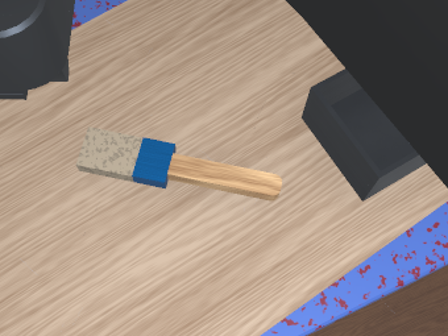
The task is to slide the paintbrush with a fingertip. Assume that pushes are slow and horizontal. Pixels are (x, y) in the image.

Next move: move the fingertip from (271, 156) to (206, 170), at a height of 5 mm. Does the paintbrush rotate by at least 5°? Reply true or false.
true
